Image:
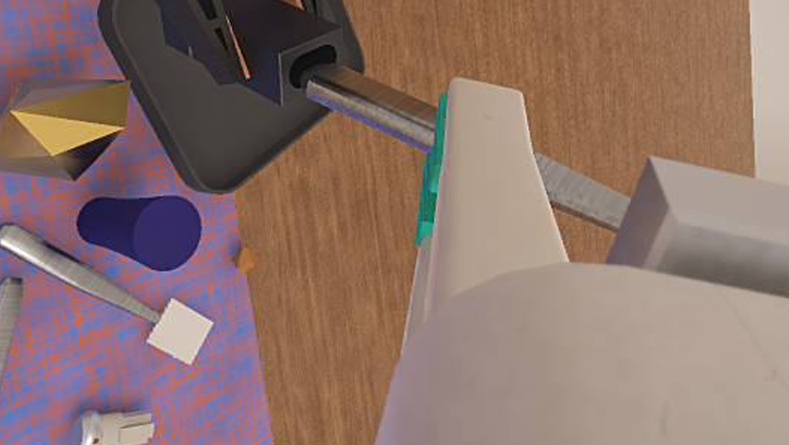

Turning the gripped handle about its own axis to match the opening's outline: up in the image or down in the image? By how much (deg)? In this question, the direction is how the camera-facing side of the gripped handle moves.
Down, 8 degrees

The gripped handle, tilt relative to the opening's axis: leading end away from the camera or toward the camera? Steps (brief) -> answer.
If it were straight, the gripped handle would be seen about 50° from end-on
It's seen about 62° from end-on
Its back end leans 62 - 50 = 12° away from the camera, so its leading end points toward the camera
=> Toward

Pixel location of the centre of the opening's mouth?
(313, 66)

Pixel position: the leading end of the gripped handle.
(310, 74)

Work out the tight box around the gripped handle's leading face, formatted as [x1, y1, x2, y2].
[299, 64, 320, 85]

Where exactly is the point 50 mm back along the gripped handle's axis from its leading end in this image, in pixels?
(484, 153)

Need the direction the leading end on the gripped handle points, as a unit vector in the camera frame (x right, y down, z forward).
[-0.88, -0.38, 0.28]

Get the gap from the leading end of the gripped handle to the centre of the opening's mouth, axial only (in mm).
2.0 mm

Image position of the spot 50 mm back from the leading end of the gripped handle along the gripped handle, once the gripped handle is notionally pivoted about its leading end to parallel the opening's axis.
(468, 152)

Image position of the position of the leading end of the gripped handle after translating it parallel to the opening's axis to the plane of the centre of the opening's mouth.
(304, 72)
